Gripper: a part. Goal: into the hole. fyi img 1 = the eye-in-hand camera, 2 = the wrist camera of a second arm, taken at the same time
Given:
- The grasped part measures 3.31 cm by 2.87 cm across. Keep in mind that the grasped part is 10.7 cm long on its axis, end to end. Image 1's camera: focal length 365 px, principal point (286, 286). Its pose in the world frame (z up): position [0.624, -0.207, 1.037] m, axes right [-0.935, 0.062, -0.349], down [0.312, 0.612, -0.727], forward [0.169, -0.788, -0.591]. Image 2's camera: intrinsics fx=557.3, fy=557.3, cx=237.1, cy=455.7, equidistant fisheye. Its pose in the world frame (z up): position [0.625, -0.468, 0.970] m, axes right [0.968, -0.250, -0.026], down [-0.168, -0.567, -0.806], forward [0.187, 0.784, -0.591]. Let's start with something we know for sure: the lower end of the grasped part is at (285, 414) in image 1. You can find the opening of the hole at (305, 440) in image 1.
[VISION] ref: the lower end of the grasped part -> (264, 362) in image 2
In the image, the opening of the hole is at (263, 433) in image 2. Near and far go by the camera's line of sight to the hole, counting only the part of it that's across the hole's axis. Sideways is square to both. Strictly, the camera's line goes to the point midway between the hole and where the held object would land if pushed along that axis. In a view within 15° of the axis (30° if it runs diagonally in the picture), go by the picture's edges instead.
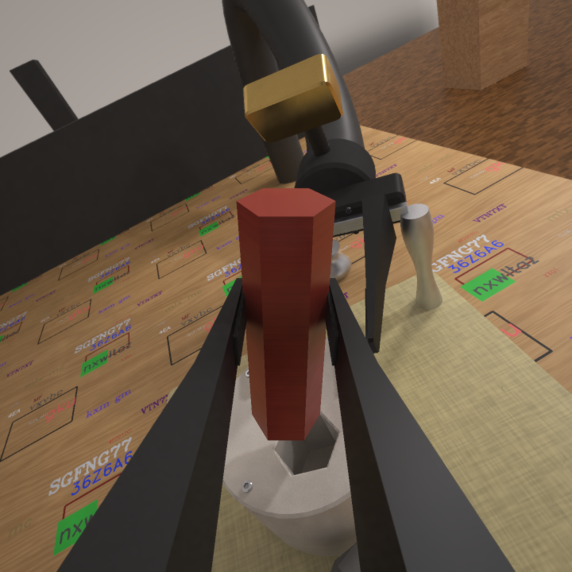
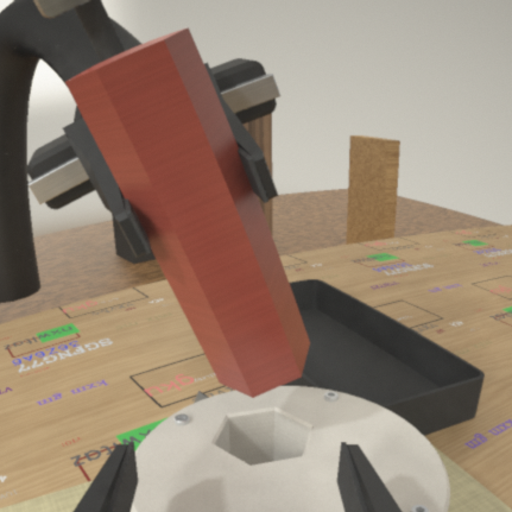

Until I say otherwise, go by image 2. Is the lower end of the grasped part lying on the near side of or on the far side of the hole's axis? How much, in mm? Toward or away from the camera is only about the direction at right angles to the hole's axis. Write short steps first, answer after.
Image 2: tip at (264, 362), hole at (263, 433)
Image 1: tip at (285, 414), hole at (305, 440)
Let g be the gap along the axis, d the offset away from image 2's camera, and s the offset to the right in image 2
s ≈ 0.4 mm
In image 2 it looks 23.7 mm out along the axis: 0.83 g + 0.56 d = 23.7
In image 1 it looks 15.0 mm out along the axis: 0.54 g - 0.62 d + 0.57 s = 15.0
Solving: g = 28.1 mm, d = 0.7 mm
Answer: Far side, 0.7 mm
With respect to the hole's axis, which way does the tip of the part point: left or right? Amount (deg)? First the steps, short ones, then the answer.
Tip at (264, 362)
50 mm back along its center line: (209, 234)
If it were straight, that would be at (263, 214)
The difference has a component of 53.3 px left
At about 3.46 px/mm, that's 53.3 / 3.46 = 15.4 mm
Its tail end leans asin(15.4 / 50) = 18° that way, so its tip points right
Answer: Right, 18°
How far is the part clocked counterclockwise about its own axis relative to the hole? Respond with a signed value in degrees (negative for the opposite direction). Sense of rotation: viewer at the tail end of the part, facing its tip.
-2
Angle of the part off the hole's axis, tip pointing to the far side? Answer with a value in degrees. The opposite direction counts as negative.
13
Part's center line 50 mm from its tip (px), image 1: (285, 333)
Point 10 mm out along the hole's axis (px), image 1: (299, 431)
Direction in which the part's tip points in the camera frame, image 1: [0.00, 0.85, 0.52]
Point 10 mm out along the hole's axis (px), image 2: (263, 410)
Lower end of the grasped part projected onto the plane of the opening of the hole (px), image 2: (264, 432)
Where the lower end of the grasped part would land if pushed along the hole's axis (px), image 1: (304, 441)
